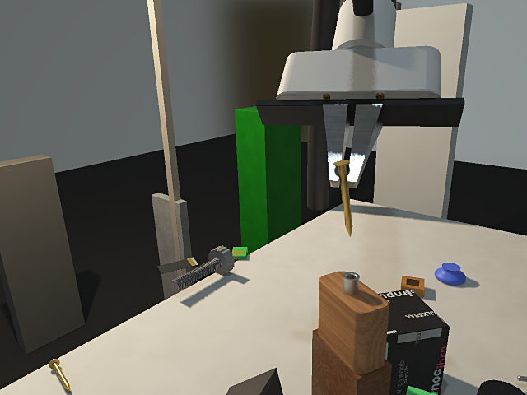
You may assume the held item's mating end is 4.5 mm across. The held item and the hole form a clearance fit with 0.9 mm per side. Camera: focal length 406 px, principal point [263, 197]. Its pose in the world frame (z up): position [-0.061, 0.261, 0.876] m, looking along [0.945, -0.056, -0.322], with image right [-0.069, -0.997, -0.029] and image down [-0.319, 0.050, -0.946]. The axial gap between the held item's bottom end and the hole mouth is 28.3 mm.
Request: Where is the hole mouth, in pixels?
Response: [351, 276]

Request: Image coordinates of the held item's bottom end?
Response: [350, 236]

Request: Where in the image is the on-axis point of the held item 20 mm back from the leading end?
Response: [346, 207]

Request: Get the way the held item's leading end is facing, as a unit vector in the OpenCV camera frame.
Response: [0.17, 0.94, 0.29]

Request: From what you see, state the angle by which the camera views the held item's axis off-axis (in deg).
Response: 66°

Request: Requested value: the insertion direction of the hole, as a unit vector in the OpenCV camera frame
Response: [0.03, 0.95, 0.32]

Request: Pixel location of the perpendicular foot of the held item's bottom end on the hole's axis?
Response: [353, 236]

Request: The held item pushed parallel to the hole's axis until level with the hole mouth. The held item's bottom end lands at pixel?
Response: [348, 276]

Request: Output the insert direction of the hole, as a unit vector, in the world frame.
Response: [0.00, 0.00, -1.00]

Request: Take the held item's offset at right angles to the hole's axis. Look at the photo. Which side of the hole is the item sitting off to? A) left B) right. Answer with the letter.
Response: A

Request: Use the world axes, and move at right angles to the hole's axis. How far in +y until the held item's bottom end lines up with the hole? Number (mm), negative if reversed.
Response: -1.8

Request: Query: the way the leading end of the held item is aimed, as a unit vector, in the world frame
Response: [-0.03, -0.14, -0.99]

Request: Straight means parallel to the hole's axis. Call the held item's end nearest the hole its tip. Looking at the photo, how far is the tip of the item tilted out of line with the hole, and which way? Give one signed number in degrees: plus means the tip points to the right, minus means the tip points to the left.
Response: 8°

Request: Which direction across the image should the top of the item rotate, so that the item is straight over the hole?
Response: Right
